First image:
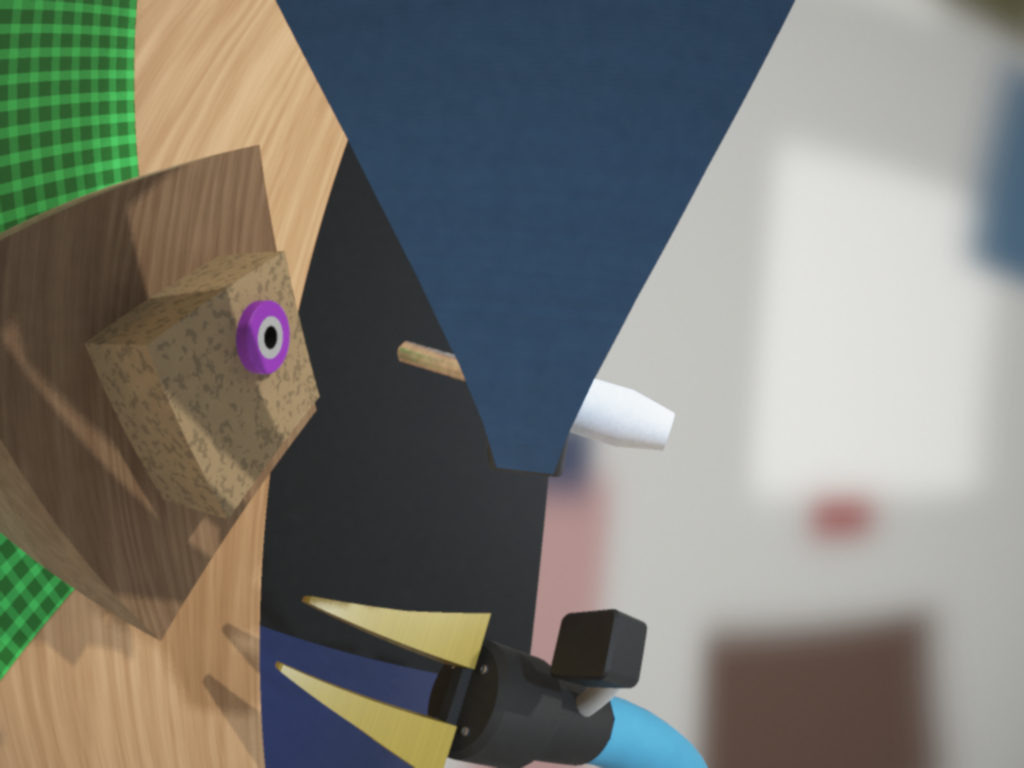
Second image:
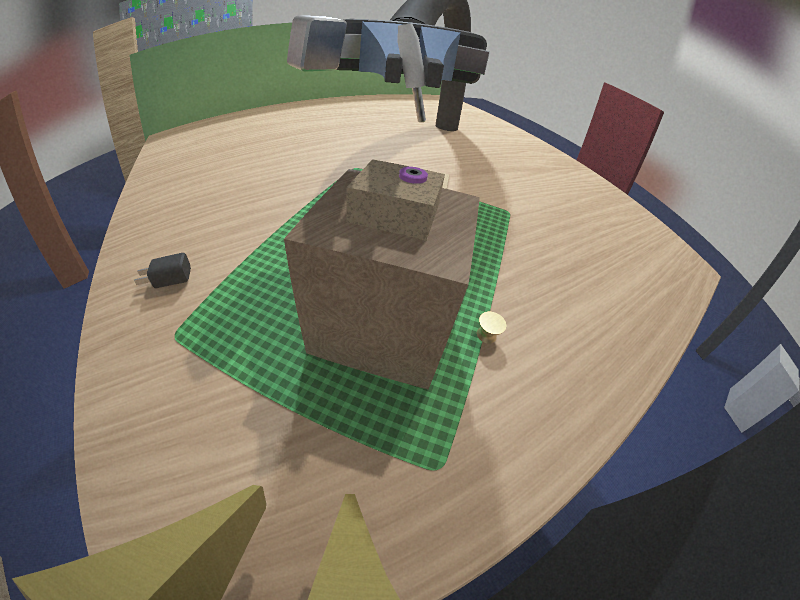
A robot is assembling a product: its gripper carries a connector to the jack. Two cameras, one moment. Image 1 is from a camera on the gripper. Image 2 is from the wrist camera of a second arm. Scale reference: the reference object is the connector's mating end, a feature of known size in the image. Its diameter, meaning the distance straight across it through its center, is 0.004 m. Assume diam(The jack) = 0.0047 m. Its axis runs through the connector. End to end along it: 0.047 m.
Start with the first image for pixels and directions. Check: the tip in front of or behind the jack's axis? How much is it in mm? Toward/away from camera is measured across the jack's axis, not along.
Behind, 2 mm
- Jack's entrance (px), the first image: [270, 337]
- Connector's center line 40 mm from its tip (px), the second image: [408, 39]
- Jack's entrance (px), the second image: [413, 172]
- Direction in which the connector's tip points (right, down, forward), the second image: [0.17, 0.66, 0.74]
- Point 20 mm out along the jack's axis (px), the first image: [357, 340]
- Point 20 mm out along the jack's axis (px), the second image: [419, 136]
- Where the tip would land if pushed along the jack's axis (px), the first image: [275, 344]
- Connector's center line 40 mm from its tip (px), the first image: [623, 418]
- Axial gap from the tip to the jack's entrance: 28 mm
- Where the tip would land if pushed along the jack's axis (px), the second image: [414, 173]
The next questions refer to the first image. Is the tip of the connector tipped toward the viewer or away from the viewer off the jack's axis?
Away
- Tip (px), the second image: [422, 121]
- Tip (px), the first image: [402, 350]
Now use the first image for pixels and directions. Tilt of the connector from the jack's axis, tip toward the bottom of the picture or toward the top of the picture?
Up
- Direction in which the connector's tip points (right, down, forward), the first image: [-0.91, -0.28, 0.30]
